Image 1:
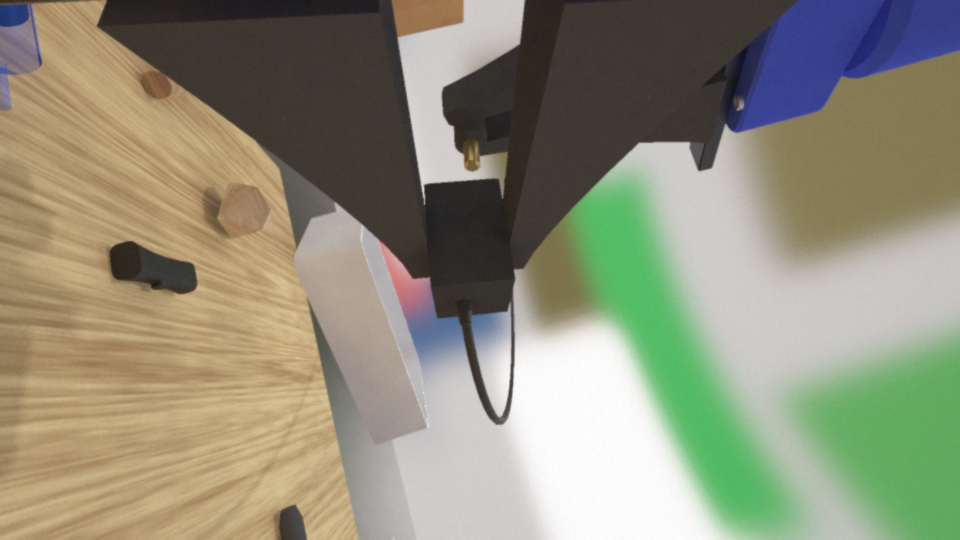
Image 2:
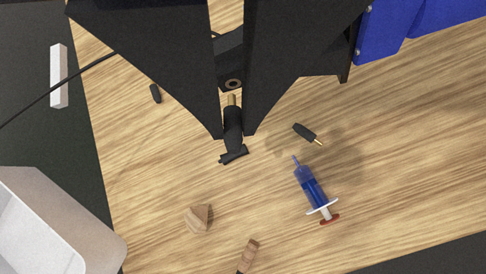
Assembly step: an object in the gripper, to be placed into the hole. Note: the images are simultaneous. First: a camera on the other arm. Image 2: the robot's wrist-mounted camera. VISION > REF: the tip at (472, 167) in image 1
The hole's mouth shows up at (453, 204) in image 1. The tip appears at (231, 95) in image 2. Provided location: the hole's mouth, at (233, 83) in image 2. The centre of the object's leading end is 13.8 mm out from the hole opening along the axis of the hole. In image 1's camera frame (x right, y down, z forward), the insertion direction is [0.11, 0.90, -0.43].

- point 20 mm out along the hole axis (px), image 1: (448, 154)
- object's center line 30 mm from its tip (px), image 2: (233, 138)
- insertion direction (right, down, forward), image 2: [-0.13, -0.92, 0.38]
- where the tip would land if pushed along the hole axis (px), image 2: (229, 77)
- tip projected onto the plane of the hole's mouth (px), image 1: (477, 202)
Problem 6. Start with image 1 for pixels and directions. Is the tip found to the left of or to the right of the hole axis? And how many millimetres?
right, 7.5 mm
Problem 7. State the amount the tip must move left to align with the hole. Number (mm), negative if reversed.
+7.5
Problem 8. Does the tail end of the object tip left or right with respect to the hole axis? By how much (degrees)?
right, 2.8°
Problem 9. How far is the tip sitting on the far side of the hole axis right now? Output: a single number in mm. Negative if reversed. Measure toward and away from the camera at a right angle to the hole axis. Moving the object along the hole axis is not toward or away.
+0.4
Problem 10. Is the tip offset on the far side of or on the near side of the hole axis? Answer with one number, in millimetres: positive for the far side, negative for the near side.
+0.4
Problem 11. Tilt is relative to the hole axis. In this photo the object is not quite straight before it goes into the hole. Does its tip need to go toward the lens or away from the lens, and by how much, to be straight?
Away from the lens, 3.7°
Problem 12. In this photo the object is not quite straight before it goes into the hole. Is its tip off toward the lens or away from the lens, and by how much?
Toward the lens, 3.7°
